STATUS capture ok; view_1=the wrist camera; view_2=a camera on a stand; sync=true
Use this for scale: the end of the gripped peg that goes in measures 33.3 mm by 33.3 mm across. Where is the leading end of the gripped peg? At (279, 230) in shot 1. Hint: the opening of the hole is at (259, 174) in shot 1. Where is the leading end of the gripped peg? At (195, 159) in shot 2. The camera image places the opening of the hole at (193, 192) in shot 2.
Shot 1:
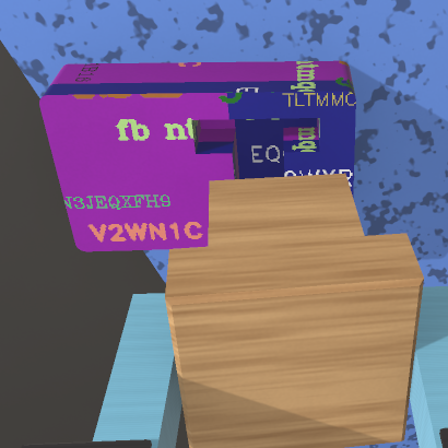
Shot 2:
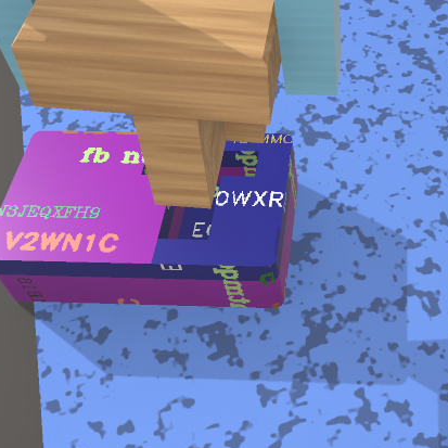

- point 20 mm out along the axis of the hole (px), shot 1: (257, 214)
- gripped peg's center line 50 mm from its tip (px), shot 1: (298, 374)
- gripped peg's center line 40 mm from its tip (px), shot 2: (173, 28)
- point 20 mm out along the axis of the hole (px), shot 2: (178, 142)
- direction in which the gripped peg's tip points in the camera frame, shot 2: [-0.05, 0.59, 0.80]
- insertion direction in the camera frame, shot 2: [0.03, 0.59, 0.80]
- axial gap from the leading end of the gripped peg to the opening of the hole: 20 mm
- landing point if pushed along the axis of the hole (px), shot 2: (209, 208)
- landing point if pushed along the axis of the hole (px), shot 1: (280, 190)

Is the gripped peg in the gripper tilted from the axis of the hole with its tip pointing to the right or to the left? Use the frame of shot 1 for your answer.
left

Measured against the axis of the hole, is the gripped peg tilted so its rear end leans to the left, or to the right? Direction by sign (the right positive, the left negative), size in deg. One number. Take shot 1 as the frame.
4.6

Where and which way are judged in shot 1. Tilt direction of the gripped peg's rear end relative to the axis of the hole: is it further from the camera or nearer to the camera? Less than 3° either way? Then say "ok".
ok

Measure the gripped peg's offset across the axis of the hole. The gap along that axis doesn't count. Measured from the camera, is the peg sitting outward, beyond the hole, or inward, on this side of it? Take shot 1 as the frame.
Outward

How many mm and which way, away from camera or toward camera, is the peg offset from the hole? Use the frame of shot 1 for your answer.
5 mm away from the camera.

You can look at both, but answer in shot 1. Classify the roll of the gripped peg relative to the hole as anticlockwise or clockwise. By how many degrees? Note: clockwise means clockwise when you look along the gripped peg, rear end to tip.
clockwise, 0.5°

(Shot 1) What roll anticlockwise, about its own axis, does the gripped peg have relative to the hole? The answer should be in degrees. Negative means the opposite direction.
-0.5

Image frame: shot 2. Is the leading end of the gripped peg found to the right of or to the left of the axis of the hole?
right
